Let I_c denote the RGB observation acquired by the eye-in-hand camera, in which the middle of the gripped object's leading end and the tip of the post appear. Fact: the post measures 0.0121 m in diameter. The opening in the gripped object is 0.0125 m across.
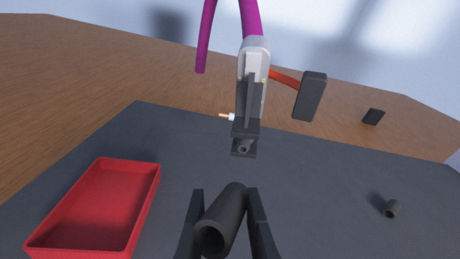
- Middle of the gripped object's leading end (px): (236, 195)
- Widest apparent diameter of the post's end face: 11 px
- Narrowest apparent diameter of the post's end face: 8 px
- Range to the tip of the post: 15.9 cm
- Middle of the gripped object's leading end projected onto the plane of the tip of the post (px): (243, 148)
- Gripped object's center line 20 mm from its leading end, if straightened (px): (232, 225)

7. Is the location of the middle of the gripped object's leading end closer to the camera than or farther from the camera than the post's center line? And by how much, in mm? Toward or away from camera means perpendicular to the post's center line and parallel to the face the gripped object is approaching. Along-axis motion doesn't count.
1.6 mm closer

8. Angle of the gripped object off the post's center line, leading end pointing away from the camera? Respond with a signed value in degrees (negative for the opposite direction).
23

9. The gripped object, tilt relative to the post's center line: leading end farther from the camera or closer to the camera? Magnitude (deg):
23° farther

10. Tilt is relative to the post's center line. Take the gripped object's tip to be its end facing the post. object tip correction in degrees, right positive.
-12

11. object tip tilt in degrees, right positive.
12
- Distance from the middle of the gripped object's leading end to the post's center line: 1.6 mm
